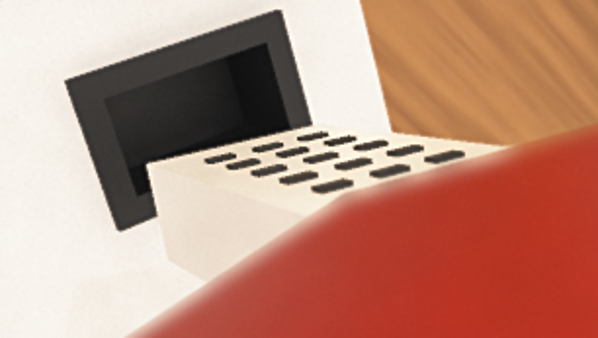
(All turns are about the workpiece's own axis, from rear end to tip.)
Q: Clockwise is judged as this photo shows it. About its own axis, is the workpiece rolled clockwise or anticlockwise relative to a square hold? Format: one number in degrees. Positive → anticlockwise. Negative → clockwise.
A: 0
